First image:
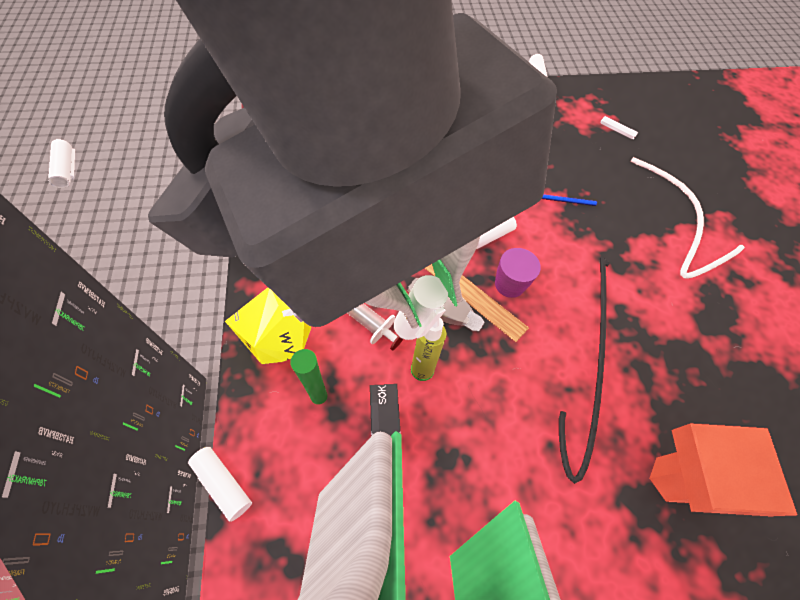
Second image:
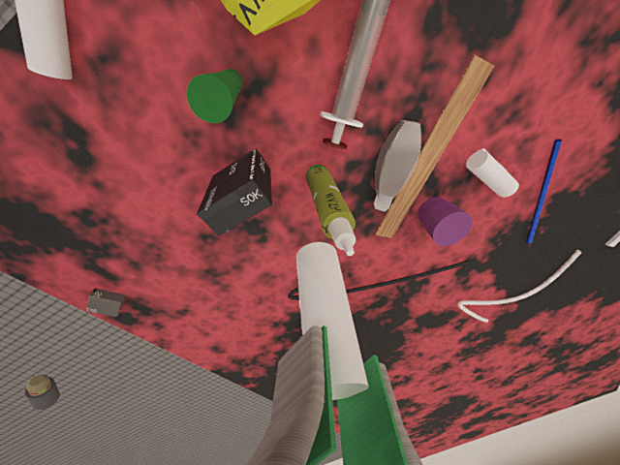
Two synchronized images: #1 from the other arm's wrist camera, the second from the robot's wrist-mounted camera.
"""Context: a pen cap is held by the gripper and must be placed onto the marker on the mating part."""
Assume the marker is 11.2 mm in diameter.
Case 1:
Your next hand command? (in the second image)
Swing the pen cap's back end 5° right and 9° closer to the camera, pivoting on its leading end. Move the pen cap 13.8 mm right and 15.5 mm farther from the camera. Then slide it straight on.
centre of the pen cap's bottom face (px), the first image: (408, 325)
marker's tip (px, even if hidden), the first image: (436, 316)
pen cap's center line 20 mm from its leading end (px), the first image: (416, 312)
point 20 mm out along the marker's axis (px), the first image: (440, 300)
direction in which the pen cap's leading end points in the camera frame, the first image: [-0.19, 0.37, 0.91]
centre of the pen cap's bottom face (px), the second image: (316, 255)
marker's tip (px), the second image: (350, 252)
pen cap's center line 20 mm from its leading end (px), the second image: (323, 301)
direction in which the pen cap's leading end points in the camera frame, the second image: [-0.12, -0.72, 0.68]
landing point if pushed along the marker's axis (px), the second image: (311, 237)
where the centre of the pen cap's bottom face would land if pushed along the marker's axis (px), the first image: (406, 335)
